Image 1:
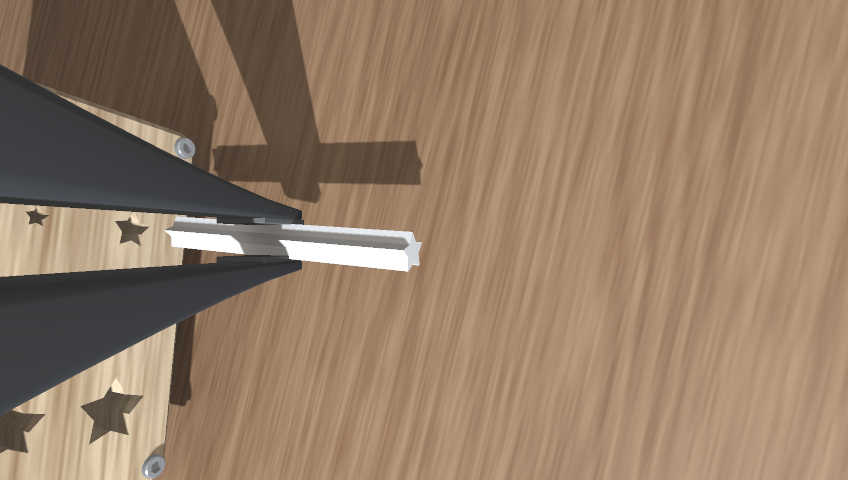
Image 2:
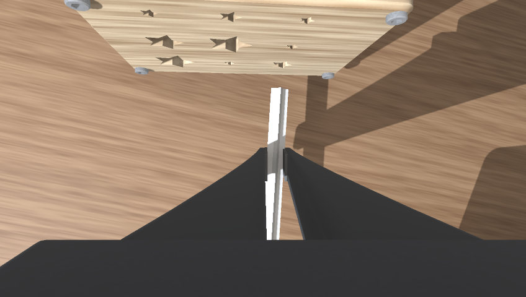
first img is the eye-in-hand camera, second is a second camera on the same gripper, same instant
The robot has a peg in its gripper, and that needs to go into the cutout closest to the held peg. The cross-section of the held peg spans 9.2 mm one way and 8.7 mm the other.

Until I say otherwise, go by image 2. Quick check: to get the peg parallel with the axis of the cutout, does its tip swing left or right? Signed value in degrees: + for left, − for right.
+4
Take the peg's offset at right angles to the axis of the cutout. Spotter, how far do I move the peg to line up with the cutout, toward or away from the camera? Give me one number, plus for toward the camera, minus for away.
+7.4 mm
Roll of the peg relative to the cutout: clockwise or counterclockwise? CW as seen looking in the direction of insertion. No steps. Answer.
Counterclockwise
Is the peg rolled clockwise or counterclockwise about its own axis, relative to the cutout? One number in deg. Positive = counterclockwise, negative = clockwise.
+18
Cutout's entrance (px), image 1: (132, 229)
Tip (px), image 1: (178, 232)
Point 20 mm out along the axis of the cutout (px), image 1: (177, 228)
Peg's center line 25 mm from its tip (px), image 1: (237, 237)
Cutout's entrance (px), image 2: (281, 64)
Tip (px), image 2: (279, 89)
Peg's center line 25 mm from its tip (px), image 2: (276, 135)
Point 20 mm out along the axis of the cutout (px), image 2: (281, 103)
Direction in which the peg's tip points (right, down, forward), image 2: [0.06, -1.00, 0.04]
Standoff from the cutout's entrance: 10.8 mm
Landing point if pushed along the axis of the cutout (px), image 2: (279, 69)
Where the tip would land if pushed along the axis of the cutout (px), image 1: (154, 232)
